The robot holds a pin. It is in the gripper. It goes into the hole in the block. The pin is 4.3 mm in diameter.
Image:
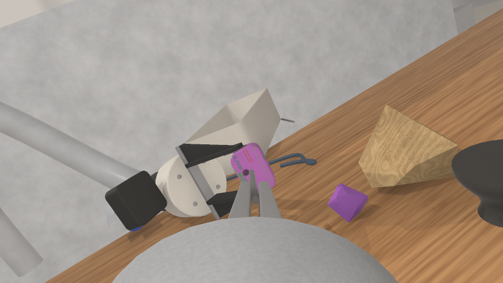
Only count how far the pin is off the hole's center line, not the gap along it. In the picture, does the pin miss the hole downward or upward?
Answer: It misses upward in the picture.
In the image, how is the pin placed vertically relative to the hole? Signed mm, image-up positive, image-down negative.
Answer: +4.0 mm
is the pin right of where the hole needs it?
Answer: yes
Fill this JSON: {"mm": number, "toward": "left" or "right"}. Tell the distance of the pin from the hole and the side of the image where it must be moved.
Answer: {"mm": 4.9, "toward": "left"}
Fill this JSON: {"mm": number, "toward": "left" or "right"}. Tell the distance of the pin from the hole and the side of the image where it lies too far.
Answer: {"mm": 4.9, "toward": "right"}
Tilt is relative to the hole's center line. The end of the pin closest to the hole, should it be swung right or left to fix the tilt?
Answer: It should be swung right.
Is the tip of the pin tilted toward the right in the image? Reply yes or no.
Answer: no
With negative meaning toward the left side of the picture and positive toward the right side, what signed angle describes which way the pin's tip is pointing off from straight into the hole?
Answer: -4°
